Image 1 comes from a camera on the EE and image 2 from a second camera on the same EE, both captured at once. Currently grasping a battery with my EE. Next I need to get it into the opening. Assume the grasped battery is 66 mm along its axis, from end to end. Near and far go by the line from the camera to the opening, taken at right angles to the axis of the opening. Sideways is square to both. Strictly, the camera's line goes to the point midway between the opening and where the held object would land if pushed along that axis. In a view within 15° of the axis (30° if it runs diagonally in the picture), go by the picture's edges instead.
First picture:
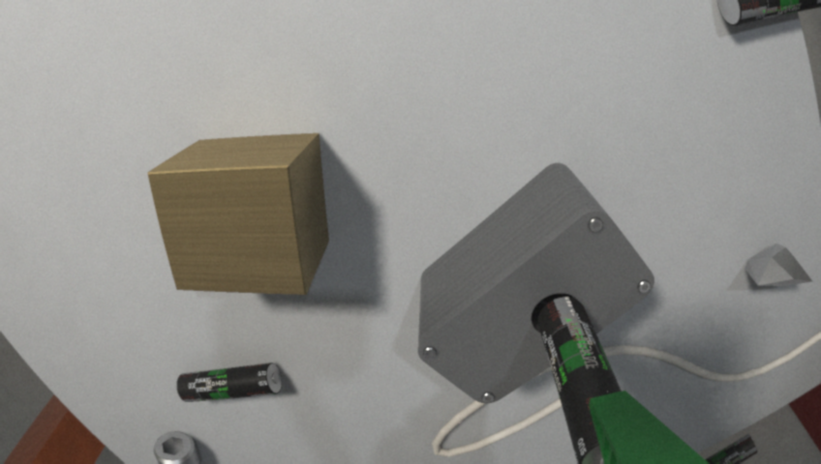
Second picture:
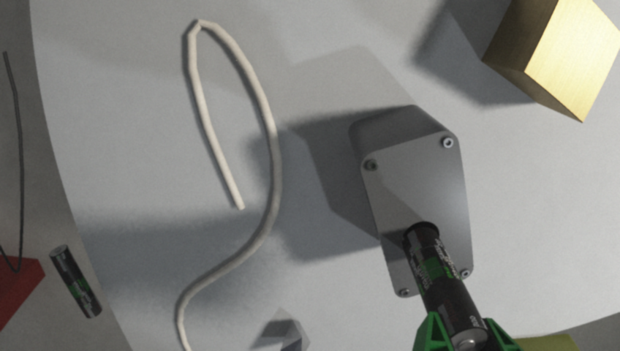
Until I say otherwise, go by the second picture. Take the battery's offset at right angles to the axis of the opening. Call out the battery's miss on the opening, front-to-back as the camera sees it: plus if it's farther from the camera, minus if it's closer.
+1.0 mm

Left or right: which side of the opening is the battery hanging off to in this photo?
left

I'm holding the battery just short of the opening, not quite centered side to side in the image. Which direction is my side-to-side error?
Leftward.
